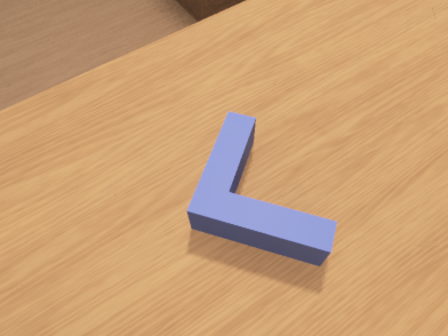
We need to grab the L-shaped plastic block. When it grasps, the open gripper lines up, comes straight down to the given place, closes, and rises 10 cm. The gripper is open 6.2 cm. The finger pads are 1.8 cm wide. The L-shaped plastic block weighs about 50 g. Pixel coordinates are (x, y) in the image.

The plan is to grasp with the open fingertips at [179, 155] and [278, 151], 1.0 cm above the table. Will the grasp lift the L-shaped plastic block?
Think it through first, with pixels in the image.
Way in: clear.
The fingers overlap it by 1.4 cm from their tips.
Width at the pads: 2.4 cm
Once gripped, the pads press on it head-on.
Weight: about 50 g
Center of mass: [245, 196], 3.3 cm horizontally from the middle of where it's gripped
The pads can hold that.
Answer: Yes
